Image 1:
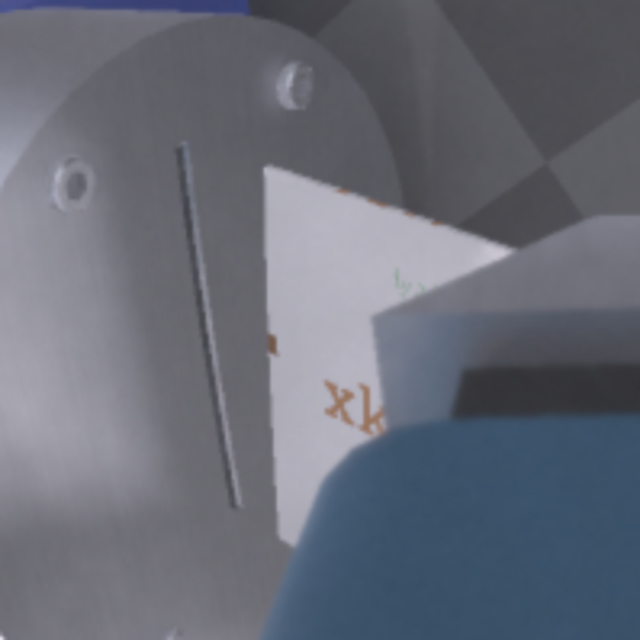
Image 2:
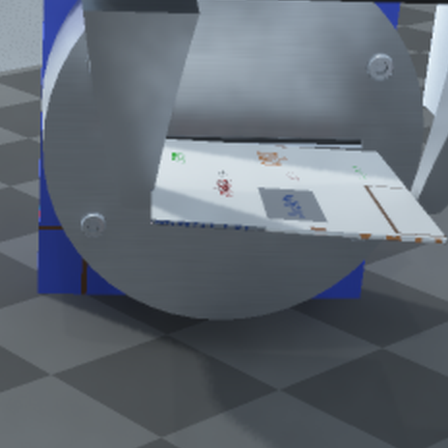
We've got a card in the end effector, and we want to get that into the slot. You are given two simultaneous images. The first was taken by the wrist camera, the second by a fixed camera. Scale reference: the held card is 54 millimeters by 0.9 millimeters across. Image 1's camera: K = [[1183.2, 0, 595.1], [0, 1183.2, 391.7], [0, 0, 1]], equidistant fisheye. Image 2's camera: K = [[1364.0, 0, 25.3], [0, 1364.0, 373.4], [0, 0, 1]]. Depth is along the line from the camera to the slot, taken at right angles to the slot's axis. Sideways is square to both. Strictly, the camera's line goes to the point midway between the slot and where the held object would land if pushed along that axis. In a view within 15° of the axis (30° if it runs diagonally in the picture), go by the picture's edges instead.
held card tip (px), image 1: [271, 367]
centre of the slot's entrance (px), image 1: [208, 341]
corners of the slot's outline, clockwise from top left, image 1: [179, 156], [186, 153], [238, 500], [232, 504]
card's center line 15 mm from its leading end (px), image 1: [359, 408]
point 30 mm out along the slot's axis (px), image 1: [392, 389]
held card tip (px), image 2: [264, 146]
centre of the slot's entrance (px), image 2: [253, 141]
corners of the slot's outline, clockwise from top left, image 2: [150, 136], [357, 140], [357, 145], [149, 142]
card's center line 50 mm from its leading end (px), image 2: [281, 190]
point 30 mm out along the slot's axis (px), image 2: [272, 179]
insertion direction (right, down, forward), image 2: [0.01, -0.45, 0.89]
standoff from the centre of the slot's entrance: 13.2 mm
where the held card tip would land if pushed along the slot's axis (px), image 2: [256, 130]
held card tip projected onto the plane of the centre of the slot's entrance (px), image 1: [194, 346]
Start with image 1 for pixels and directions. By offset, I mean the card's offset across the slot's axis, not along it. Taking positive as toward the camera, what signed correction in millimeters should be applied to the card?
-2.5 mm
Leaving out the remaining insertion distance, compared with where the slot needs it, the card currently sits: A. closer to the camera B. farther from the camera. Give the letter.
A
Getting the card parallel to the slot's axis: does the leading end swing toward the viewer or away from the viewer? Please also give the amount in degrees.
toward, 3°
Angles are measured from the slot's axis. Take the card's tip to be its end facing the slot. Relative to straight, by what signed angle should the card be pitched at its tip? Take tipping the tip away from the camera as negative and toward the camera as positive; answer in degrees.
+3°
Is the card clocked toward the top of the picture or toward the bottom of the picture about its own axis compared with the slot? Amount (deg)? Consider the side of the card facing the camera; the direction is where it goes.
up, 1°
